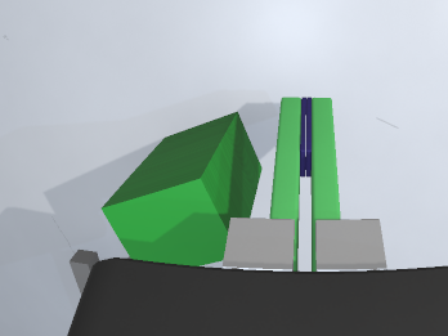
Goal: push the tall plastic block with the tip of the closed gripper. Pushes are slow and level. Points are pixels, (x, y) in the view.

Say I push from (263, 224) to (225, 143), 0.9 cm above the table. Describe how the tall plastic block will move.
It slides, and turns counterclockwise by about 35° (seen from above).
